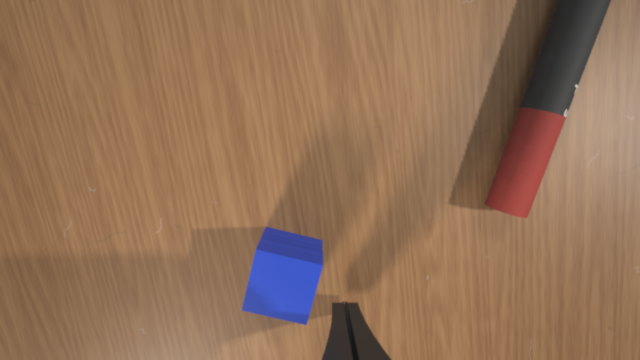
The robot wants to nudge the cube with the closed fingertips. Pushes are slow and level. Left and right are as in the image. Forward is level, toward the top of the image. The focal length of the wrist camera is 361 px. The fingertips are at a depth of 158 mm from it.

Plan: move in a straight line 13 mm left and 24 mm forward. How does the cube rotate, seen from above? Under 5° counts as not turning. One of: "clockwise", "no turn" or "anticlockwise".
anticlockwise

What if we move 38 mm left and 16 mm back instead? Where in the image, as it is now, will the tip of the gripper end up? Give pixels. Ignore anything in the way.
(258, 343)

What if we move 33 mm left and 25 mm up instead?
(260, 348)
